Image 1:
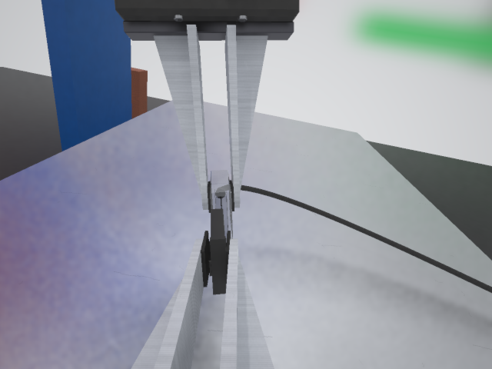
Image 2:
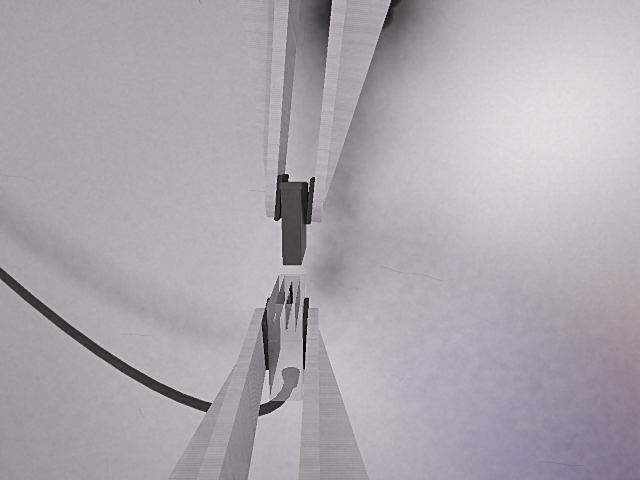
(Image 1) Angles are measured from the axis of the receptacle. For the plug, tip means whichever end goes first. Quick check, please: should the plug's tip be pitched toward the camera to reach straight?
No

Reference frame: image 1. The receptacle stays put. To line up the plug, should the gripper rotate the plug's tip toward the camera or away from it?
Rotate the tip 1.5° away from the camera.

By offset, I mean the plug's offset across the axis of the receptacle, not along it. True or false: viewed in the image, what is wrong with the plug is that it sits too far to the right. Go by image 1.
False
